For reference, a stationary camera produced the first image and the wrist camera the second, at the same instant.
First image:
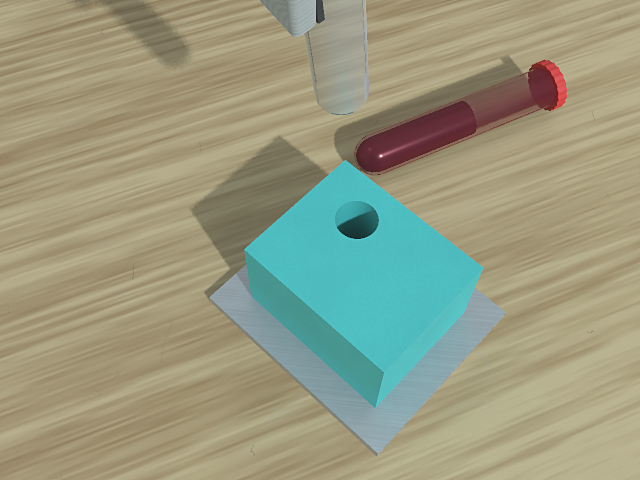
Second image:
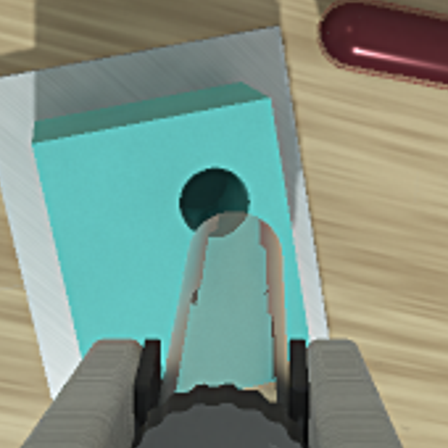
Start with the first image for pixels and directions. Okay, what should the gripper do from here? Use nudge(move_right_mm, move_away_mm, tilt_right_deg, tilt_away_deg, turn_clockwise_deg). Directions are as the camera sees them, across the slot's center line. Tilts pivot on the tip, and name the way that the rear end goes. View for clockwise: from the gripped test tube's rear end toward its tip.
nudge(8.8, 0.3, 4, 10, 0)
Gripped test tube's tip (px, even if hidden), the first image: (341, 92)
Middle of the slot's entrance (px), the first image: (356, 219)
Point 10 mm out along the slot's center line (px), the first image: (358, 206)
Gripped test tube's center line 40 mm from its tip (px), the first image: (333, 16)
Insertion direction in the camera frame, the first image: [-0.01, 0.48, 0.88]
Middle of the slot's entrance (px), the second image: (214, 203)
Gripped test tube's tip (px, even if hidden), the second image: (235, 255)
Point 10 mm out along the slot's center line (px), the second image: (220, 211)
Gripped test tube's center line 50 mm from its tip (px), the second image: (227, 369)
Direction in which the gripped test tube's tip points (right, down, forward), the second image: [0.00, -0.36, 0.93]
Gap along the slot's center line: 78 mm
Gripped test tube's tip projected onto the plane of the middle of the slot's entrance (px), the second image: (187, 181)
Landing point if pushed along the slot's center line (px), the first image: (334, 218)
